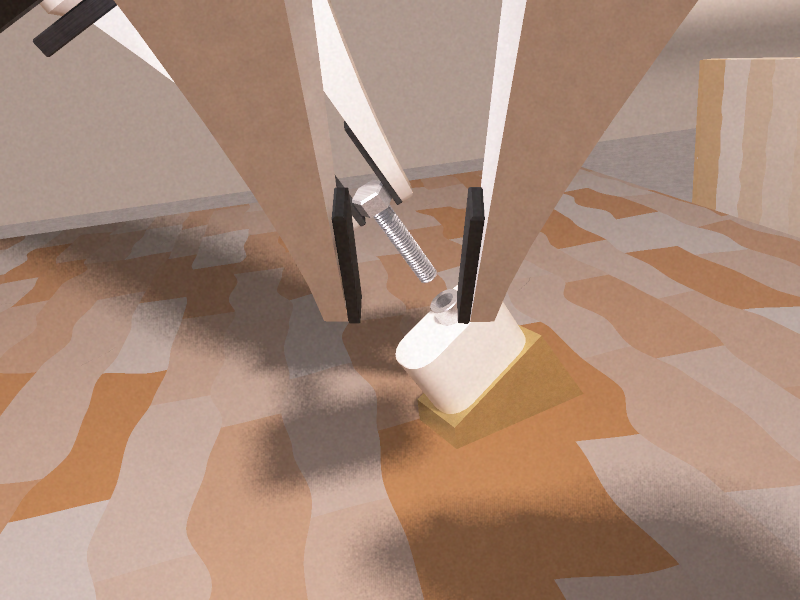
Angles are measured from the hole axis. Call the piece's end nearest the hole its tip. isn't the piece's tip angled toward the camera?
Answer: no

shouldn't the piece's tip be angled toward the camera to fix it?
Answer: yes

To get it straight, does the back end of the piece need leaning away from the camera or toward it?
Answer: Away from the camera

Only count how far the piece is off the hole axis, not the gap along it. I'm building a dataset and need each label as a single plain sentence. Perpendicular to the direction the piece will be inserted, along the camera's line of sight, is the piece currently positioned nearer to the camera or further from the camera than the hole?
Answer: It is positioned further from the camera.

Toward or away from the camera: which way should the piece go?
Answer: Toward the camera
